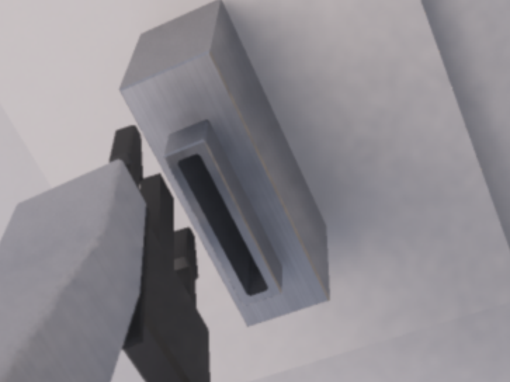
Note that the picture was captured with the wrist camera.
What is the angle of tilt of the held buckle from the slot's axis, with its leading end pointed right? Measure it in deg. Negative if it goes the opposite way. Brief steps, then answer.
Leading end at [157, 186]
30 mm back along its center line: [154, 290]
If it were straight, that would be at [137, 264]
The difference has a component of 21.2 px right
At about 5.36 px/mm, that's 21.2 / 5.36 = 4.0 mm
Its tail end leans asin(4.0 / 30) = 8° that way, so its leading end points left
Answer: -8

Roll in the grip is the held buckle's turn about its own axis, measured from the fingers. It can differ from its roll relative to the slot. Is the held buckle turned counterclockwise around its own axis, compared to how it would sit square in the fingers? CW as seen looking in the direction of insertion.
no

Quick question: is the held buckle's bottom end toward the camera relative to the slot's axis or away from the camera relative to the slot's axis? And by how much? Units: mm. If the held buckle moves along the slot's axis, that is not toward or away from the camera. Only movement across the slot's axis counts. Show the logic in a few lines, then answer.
Leading end at [157, 186], slot at [224, 228]
Gap along the axis ≈ 6.2 mm
Pushed straight in, it lands at [160, 173]
Its miss has a component of 42.2 px toward the camera
Scale that way ≈ 3.98 px/mm
Offset = 42.2 / 3.98 = 10.6 mm
Answer: toward, 10.6 mm

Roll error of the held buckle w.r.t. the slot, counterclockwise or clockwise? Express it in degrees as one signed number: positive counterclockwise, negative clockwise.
-5

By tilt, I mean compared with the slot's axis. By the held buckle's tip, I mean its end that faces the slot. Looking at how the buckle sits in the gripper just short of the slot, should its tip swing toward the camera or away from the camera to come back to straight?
Its tip should swing 11° away from the camera.
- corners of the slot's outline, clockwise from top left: [175, 161], [199, 152], [269, 289], [247, 297]
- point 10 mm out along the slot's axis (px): [221, 252]
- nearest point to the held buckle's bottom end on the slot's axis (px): [222, 242]
